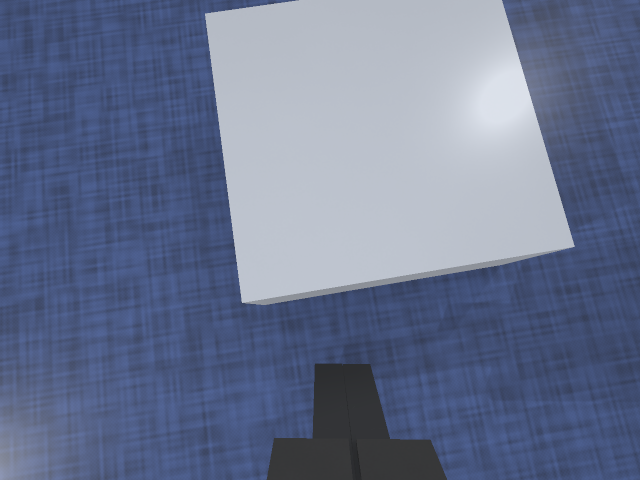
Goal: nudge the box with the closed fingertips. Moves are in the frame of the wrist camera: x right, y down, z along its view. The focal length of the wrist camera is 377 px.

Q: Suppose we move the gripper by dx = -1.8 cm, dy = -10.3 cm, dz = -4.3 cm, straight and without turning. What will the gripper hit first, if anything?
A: The box

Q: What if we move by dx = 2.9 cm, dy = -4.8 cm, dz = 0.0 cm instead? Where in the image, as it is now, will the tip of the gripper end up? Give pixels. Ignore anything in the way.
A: (412, 260)

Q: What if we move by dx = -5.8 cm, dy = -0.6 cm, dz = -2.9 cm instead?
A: (175, 390)

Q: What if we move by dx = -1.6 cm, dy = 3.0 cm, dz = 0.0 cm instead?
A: (303, 449)
